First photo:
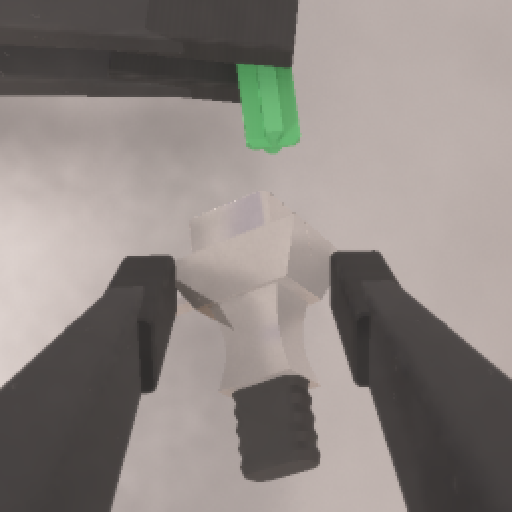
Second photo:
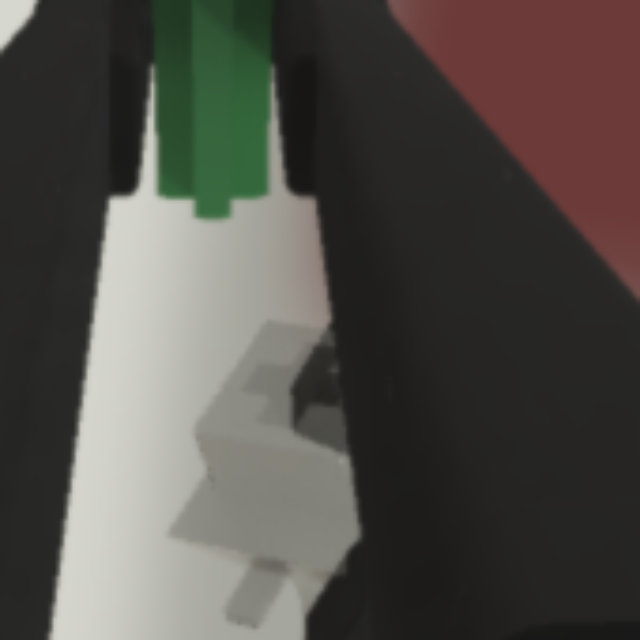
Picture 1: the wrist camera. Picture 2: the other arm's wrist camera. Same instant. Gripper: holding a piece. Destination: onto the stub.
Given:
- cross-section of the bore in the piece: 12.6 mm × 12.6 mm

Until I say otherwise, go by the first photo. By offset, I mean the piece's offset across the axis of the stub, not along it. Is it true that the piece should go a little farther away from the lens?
Yes
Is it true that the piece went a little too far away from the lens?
No
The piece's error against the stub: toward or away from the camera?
Toward
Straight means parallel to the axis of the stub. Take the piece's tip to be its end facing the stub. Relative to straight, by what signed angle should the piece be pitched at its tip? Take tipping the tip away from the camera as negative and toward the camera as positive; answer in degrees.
+15.0°
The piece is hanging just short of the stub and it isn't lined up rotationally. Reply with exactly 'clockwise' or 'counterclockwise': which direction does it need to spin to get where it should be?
clockwise
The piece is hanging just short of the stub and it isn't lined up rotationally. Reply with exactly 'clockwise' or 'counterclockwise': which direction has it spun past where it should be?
counterclockwise
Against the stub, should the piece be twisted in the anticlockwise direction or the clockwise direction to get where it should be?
clockwise
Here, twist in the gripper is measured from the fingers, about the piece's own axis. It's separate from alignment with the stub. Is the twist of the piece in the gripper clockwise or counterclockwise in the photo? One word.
counterclockwise
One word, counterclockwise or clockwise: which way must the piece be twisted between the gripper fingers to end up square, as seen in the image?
clockwise
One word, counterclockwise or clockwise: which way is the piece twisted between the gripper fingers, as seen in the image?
counterclockwise
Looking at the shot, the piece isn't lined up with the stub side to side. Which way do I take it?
Right
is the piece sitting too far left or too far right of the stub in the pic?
too far left
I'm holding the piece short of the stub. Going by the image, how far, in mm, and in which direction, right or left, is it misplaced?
7.3 mm, left
